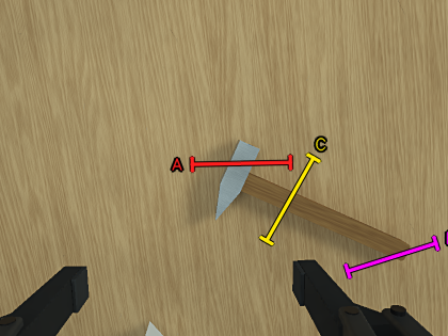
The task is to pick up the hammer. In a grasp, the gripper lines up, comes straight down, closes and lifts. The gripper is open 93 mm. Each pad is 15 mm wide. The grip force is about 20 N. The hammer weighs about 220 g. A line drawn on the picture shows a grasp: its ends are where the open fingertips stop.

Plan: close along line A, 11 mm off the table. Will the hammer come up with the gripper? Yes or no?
Yes
